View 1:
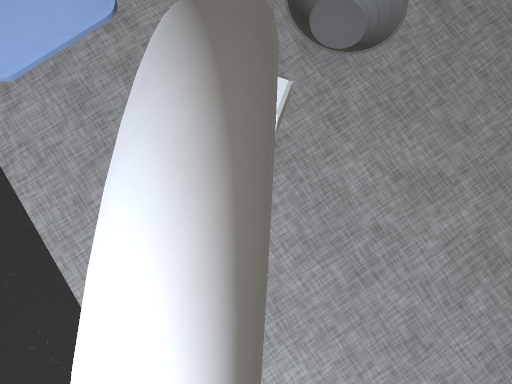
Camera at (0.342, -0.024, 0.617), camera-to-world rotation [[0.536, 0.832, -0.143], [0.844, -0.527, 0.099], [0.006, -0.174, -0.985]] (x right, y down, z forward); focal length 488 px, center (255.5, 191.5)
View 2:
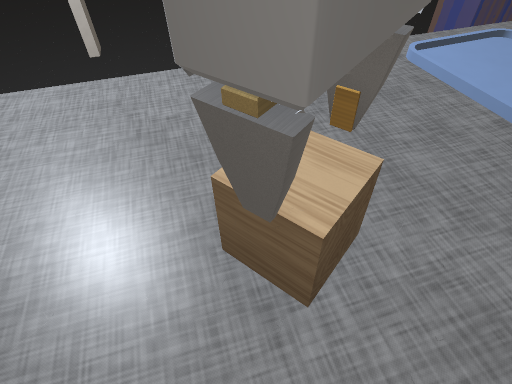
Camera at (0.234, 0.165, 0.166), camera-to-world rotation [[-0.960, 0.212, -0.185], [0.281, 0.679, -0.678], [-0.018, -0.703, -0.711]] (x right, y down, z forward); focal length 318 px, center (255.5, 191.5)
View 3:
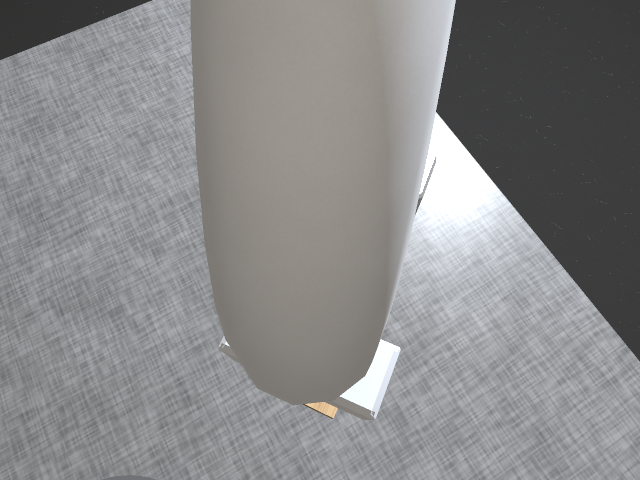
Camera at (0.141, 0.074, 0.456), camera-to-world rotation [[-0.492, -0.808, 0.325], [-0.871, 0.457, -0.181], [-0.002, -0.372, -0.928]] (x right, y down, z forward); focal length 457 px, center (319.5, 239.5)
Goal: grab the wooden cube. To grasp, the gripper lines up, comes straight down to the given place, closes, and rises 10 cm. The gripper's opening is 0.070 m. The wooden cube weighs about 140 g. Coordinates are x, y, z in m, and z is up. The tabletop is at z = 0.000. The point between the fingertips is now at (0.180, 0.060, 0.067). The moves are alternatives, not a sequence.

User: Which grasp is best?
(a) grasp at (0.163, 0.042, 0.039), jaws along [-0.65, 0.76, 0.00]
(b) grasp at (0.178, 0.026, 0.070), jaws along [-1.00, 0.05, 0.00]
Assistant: (a)
